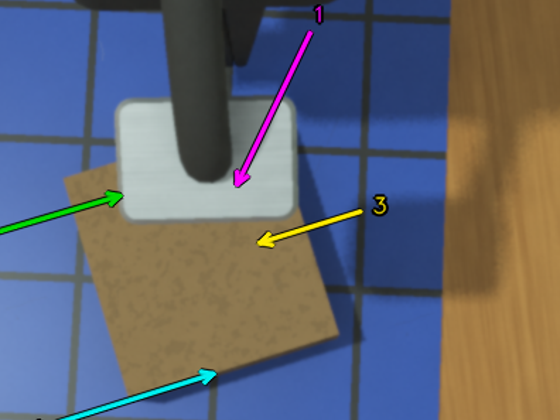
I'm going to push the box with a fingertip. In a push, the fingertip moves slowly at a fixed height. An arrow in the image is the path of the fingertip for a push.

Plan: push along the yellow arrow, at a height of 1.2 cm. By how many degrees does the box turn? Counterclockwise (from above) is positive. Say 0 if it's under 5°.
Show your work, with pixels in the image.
The push goes from [360, 211] to [259, 242].
In the image, it goes mostly left.
The center of mass is at [202, 260].
The push's line passes through the center of mass.
Pushing left, through the center of mass, slides it with almost no turn.
Answer: 0
